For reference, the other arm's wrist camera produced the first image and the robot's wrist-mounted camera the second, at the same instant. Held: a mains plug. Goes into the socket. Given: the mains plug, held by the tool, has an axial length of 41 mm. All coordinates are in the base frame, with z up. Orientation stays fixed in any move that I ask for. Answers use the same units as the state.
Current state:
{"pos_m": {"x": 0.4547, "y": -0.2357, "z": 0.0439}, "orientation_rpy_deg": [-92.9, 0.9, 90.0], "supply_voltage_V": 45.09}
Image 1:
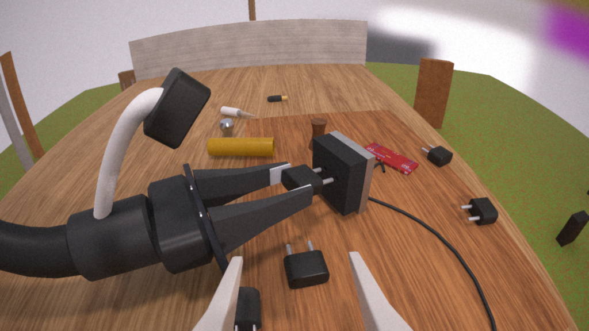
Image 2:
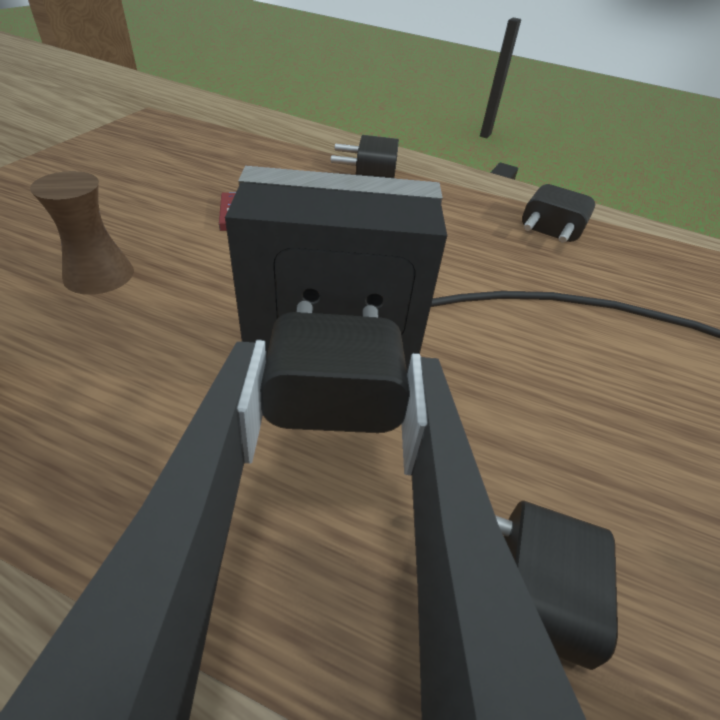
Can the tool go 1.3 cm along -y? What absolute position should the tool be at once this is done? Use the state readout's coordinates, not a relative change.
{"x": 0.4547, "y": -0.2487, "z": 0.0439}
